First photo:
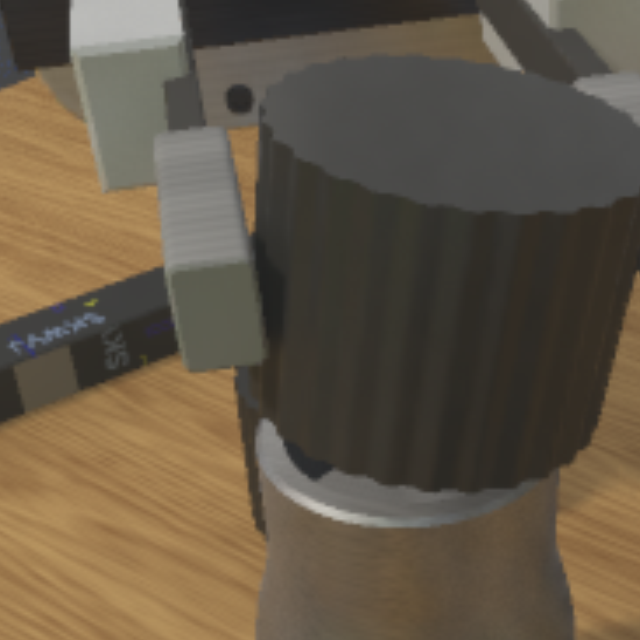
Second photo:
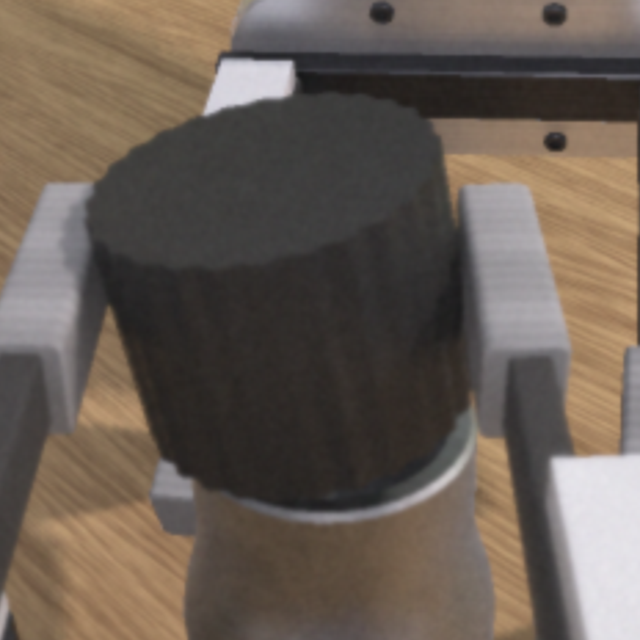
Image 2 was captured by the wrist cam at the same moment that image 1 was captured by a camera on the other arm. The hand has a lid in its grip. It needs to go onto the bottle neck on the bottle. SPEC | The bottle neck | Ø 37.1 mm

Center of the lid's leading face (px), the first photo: [424, 388]
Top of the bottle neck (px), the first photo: [408, 426]
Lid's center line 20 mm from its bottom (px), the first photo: [447, 229]
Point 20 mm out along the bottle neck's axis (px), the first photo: [402, 275]
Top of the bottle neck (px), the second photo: [331, 420]
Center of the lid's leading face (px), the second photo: [312, 390]
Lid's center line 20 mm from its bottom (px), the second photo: [280, 256]
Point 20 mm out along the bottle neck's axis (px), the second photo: [325, 288]
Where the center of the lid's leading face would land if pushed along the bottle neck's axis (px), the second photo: [313, 421]
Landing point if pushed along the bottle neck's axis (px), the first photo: [425, 423]
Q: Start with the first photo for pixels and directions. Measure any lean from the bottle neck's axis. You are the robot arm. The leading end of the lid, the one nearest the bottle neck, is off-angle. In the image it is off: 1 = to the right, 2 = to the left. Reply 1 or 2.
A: 2
